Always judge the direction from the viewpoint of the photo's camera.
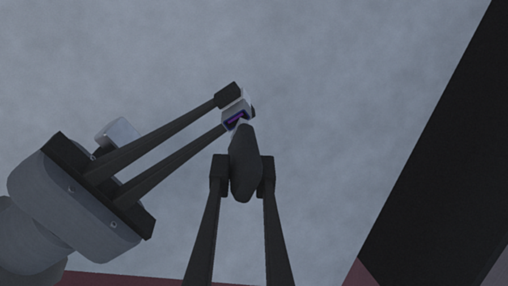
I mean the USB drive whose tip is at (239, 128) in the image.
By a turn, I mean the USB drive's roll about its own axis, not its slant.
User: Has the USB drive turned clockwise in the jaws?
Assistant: yes

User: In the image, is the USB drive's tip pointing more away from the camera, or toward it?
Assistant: away
